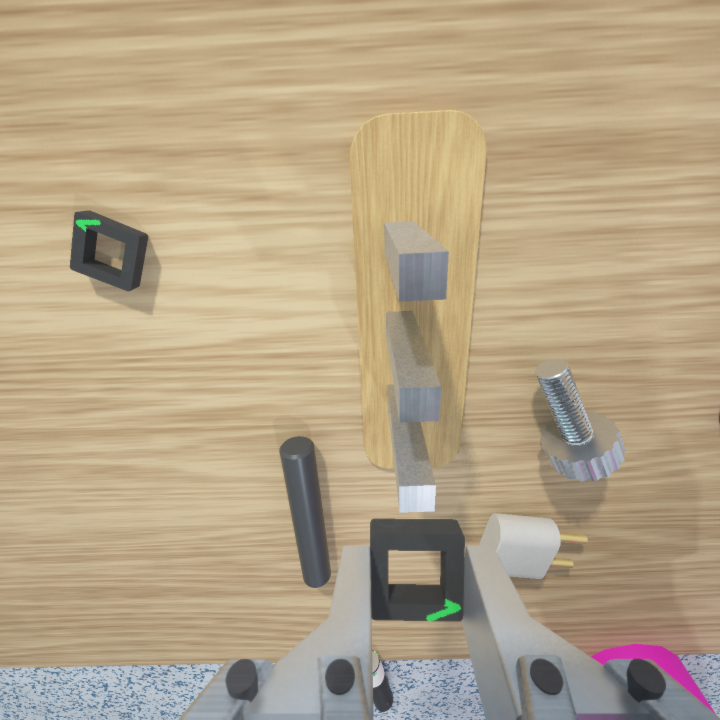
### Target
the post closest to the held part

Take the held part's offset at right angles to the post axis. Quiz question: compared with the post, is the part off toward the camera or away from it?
Toward it
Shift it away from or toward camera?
Away
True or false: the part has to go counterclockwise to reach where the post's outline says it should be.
True.
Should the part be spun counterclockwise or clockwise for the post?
Counterclockwise
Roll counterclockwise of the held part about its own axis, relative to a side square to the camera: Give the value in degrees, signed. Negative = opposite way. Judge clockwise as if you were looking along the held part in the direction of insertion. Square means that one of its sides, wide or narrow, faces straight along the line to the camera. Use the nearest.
-10
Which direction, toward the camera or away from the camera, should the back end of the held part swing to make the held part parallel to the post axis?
Away
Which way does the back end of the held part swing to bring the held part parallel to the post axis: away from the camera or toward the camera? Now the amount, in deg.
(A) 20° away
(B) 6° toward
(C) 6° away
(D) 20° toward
A
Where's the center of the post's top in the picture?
(417, 499)
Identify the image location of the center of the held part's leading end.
(413, 559)
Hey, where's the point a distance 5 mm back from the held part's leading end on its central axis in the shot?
(416, 573)
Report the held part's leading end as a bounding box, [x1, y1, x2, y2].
[370, 517, 458, 600]
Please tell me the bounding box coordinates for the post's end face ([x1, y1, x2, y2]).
[399, 485, 435, 512]
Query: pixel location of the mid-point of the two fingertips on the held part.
(416, 578)
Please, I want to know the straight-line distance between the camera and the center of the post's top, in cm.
11.6 cm
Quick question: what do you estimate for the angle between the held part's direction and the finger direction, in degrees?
16
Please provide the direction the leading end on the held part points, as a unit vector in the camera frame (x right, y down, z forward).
[0.03, -0.10, 0.99]
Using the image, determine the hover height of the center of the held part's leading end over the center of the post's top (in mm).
19.0
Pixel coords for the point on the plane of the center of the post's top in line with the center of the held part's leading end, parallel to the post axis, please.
(405, 498)
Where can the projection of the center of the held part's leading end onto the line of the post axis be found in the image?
(427, 559)
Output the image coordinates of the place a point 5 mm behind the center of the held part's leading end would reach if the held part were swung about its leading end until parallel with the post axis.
(416, 579)
